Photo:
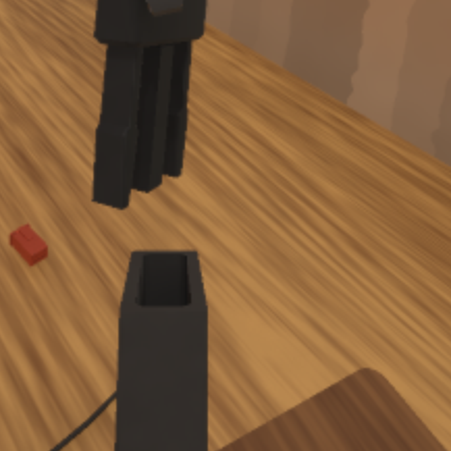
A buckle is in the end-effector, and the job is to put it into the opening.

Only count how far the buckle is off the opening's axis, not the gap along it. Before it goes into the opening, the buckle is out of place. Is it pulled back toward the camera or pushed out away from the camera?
Pushed out
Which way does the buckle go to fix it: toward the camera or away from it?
Toward the camera, 12 mm.
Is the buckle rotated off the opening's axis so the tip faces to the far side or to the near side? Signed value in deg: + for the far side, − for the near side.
+10
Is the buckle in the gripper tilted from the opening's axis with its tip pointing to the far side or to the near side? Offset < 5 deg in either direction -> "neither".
Far side
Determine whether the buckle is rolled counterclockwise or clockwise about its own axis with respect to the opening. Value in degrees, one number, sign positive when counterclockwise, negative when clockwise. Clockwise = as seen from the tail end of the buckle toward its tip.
-27
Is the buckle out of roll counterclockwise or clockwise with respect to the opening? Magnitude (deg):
27 deg clockwise
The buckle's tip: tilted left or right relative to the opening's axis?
Left
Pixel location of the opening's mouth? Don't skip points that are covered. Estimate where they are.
(164, 276)
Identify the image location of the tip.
(140, 186)
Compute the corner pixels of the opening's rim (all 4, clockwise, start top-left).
(142, 253), (186, 253), (192, 306), (135, 306)
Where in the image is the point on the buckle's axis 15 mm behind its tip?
(147, 100)
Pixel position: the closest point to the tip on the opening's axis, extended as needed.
(165, 199)
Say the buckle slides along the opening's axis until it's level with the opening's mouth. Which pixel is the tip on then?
(138, 255)
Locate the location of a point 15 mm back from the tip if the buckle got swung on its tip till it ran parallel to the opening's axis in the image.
(142, 98)
